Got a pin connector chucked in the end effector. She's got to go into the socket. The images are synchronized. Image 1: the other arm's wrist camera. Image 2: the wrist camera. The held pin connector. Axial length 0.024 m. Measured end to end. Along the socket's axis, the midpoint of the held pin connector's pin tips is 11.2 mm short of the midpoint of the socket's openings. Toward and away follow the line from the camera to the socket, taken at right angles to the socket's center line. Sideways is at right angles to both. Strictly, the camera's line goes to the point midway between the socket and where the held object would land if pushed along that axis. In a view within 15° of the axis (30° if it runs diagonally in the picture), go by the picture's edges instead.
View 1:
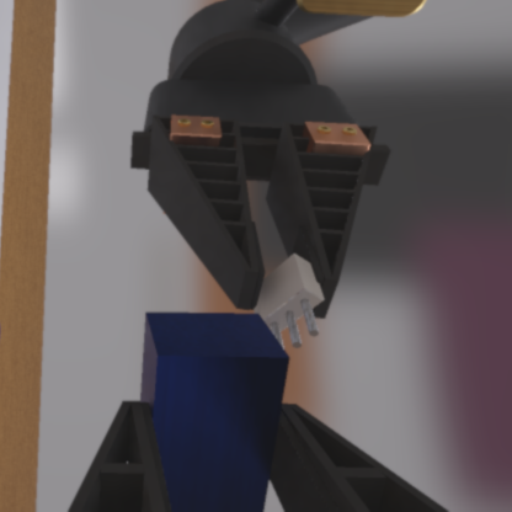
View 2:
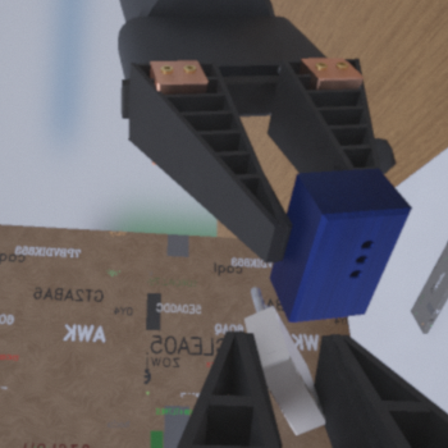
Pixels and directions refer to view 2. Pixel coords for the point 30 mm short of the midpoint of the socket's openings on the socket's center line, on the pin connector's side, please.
(436, 375)
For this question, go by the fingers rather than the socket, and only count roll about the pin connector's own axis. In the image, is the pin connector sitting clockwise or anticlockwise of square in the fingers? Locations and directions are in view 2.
anticlockwise
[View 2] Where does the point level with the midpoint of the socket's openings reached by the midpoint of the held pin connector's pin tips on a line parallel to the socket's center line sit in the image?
(249, 269)
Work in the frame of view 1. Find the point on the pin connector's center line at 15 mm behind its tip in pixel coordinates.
(286, 300)
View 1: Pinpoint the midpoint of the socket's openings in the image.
(182, 374)
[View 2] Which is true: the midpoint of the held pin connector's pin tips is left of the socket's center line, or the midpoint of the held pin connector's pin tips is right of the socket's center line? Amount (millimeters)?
24.3 mm left
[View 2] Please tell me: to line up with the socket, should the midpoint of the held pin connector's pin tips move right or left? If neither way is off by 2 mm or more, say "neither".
right
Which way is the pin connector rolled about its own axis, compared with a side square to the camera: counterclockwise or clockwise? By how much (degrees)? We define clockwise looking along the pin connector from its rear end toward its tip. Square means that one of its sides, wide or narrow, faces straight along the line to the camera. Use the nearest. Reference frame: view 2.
11 degrees counterclockwise
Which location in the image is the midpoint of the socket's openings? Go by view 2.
(361, 260)
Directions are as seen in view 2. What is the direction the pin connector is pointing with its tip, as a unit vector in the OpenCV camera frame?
[0.00, -0.31, 0.95]
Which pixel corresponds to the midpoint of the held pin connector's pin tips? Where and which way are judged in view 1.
(297, 345)
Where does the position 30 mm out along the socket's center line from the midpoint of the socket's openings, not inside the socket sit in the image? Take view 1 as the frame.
(159, 305)
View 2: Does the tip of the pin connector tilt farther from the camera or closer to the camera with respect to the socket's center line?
farther
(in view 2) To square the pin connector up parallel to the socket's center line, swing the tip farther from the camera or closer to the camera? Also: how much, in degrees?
19 degrees closer
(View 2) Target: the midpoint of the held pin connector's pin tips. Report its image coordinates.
(265, 309)
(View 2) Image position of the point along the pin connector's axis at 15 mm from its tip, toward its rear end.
(281, 359)
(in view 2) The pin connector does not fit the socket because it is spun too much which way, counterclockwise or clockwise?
counterclockwise
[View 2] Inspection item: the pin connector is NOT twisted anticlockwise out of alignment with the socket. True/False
False
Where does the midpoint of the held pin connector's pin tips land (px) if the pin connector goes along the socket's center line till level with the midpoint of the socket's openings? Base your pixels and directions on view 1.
(320, 375)
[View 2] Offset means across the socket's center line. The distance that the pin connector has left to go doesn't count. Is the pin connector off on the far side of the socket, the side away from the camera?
No
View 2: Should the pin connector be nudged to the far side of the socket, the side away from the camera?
Yes
